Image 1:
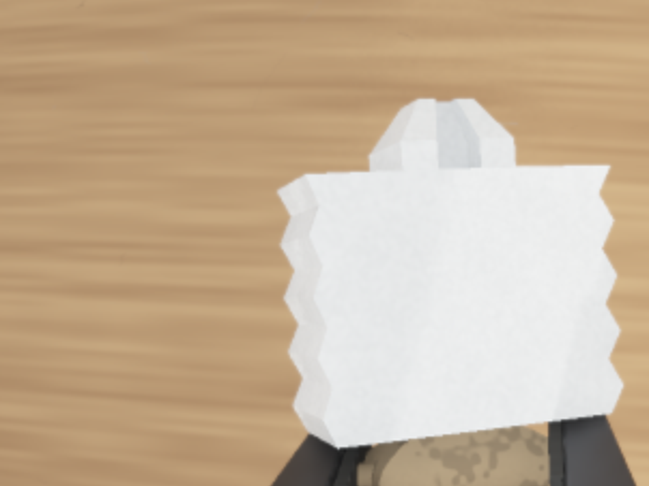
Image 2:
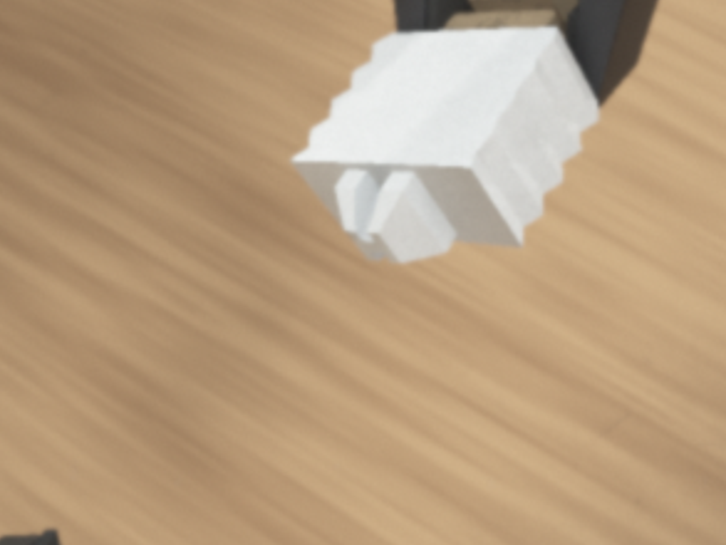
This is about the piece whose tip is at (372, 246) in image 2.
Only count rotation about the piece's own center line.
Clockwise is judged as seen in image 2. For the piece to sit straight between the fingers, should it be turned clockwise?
Yes

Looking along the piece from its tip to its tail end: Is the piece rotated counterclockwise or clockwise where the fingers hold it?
Counterclockwise

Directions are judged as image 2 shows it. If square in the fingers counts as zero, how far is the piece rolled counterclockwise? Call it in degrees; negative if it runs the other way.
+25
